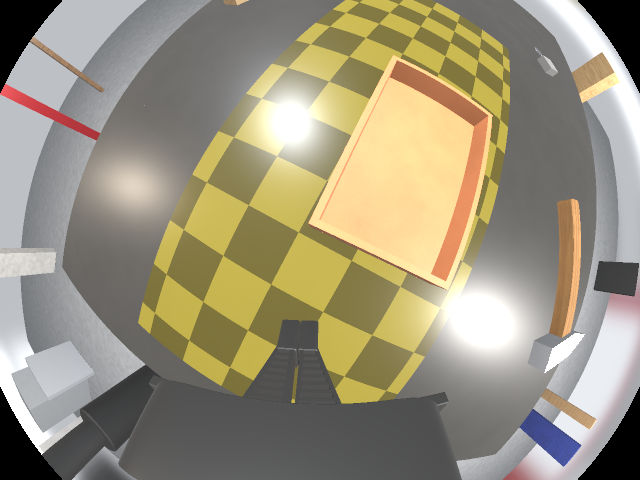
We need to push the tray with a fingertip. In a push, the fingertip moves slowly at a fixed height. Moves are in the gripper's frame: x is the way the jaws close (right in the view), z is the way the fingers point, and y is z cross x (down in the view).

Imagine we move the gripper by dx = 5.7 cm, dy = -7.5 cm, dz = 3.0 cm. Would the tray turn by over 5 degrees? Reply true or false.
false

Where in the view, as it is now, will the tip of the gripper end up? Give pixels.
[398, 196]

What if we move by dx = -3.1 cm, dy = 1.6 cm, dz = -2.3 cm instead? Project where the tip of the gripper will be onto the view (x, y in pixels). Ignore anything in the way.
[246, 371]
